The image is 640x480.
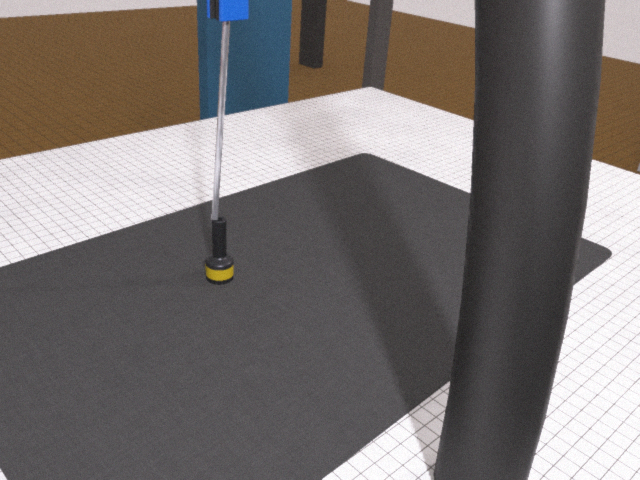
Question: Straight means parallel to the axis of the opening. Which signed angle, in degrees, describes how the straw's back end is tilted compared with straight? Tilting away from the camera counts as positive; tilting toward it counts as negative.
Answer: +2°
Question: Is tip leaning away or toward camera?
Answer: toward
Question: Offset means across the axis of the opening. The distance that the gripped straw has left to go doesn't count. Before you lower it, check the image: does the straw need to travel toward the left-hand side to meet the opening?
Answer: No
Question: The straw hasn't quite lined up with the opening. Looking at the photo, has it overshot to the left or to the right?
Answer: It has overshot to the left.
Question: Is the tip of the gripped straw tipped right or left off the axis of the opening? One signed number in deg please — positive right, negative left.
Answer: -4
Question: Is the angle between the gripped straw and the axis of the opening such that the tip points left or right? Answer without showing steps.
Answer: left
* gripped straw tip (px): (214, 218)
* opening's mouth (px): (219, 219)
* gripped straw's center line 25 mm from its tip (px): (216, 188)
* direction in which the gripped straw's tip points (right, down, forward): [-0.13, 0.89, 0.44]
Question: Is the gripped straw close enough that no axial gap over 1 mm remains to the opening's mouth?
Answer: yes
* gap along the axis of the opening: 0.03 cm
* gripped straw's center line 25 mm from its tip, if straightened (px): (214, 188)
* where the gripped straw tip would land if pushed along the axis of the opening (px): (214, 219)
